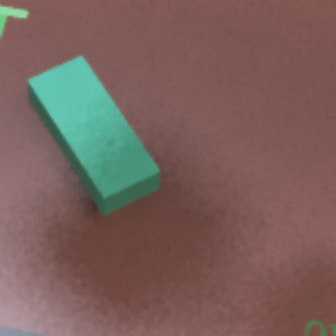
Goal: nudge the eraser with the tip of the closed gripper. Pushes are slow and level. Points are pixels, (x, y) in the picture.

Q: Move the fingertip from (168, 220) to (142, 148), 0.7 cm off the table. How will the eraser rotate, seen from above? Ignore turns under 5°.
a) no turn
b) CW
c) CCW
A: c

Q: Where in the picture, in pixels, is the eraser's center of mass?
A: (92, 134)
